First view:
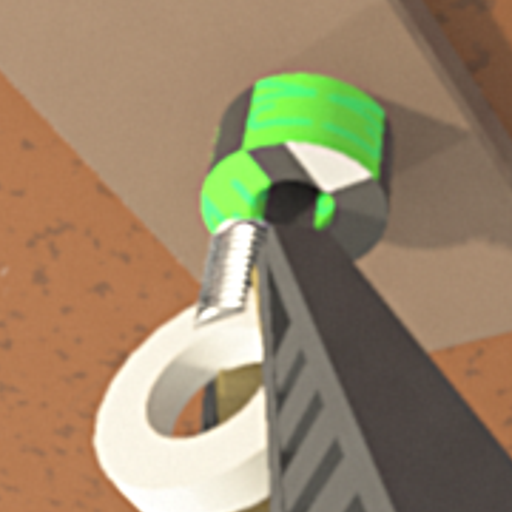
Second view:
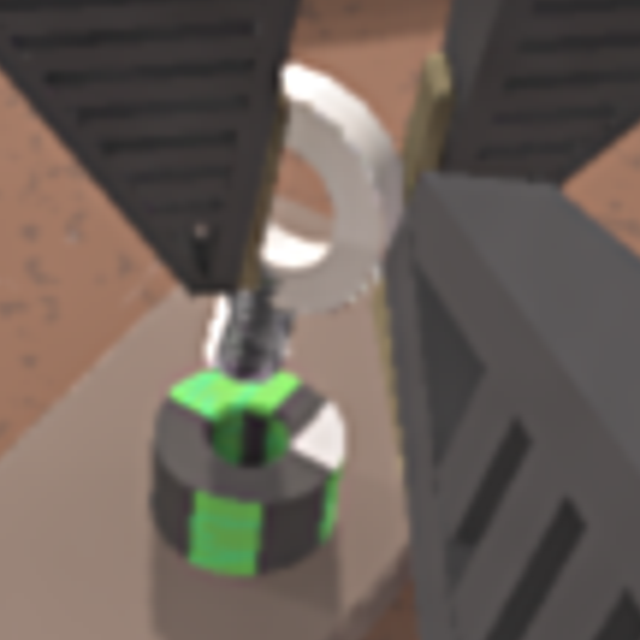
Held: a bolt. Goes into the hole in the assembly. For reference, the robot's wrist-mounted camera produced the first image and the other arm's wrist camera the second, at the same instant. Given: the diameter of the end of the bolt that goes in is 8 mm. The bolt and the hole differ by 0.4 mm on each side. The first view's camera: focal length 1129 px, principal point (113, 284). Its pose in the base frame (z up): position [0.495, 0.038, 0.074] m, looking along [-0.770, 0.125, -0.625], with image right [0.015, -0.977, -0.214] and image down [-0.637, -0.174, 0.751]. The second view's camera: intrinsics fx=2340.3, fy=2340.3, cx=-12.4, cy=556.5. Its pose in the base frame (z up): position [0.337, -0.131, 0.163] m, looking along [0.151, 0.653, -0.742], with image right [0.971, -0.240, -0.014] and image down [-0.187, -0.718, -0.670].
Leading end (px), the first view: (248, 244)
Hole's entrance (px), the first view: (293, 211)
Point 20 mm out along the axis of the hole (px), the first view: (270, 354)
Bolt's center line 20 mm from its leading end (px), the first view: (223, 377)
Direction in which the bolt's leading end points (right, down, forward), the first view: [0.20, -0.66, 0.73]
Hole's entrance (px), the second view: (248, 433)
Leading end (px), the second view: (244, 363)
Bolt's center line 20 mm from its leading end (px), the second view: (284, 214)
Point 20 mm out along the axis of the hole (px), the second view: (262, 293)
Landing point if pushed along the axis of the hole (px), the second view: (240, 406)
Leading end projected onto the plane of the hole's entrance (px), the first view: (256, 202)

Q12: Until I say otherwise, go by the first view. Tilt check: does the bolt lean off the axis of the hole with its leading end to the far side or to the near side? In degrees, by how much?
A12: 7.9° to the far side

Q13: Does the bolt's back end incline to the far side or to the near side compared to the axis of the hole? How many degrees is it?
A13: 7.9° to the near side

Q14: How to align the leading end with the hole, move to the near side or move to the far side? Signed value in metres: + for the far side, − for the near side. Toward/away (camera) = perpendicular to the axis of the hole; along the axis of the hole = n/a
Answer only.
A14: +0.0005

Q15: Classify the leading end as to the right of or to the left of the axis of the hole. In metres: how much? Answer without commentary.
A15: 0.0043 m left

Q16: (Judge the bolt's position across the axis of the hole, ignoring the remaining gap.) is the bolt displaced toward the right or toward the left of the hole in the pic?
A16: toward the left
